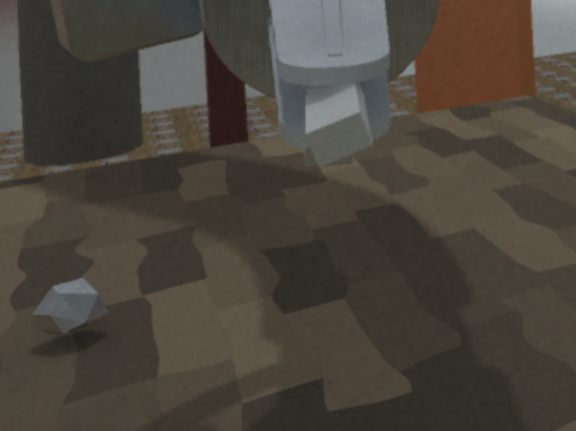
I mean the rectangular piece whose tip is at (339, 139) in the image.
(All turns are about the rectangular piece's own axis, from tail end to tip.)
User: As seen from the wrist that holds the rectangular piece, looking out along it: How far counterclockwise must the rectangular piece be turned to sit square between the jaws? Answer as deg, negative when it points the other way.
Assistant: +19
